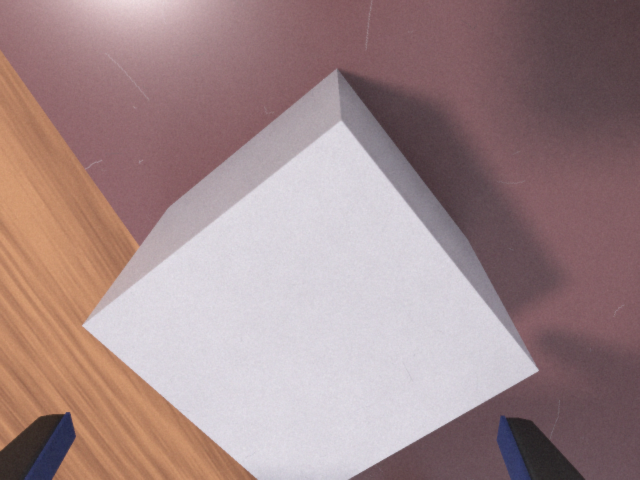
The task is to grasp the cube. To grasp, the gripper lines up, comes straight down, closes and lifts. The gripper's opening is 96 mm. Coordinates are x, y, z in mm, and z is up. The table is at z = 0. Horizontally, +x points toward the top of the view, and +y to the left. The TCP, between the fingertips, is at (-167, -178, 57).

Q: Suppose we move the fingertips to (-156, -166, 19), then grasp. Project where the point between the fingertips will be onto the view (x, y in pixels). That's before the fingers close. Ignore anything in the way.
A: (254, 296)

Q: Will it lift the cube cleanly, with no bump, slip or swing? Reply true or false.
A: false

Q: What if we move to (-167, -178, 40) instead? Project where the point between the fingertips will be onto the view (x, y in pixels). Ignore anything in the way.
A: (289, 376)

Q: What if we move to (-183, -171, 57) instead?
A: (257, 479)

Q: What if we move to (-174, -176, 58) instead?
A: (280, 453)

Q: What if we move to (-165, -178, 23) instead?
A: (293, 333)

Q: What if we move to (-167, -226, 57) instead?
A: (498, 428)
